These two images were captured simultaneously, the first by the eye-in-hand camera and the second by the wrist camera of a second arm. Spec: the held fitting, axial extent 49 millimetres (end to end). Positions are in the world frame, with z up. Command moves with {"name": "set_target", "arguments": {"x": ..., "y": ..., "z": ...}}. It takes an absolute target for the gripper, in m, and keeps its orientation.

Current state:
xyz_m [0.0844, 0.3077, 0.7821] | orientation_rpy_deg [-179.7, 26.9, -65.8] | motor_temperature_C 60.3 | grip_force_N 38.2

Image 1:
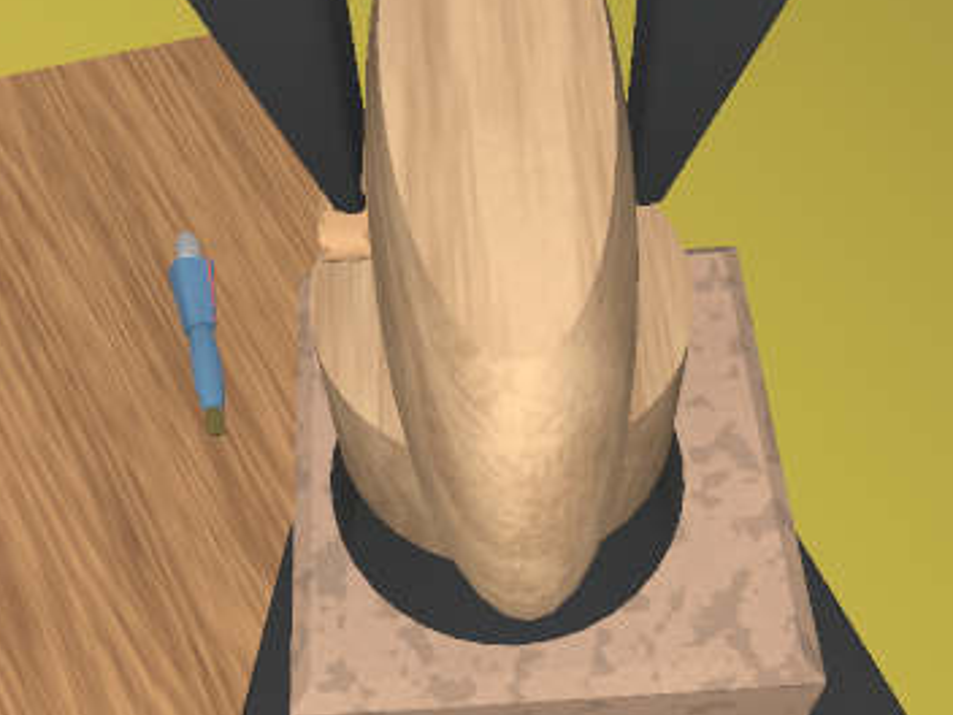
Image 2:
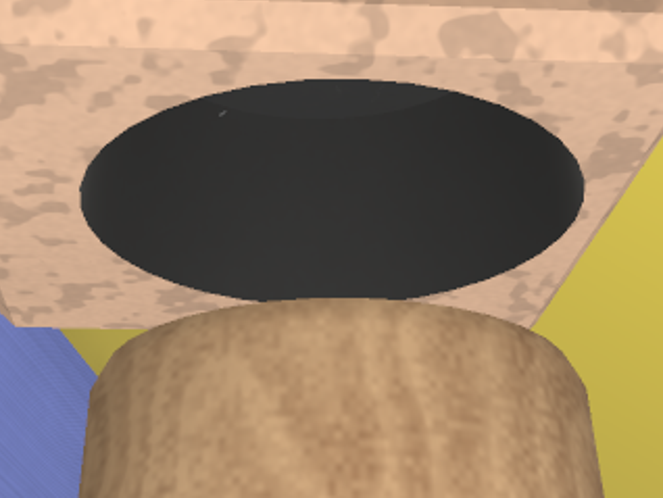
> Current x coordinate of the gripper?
0.0844
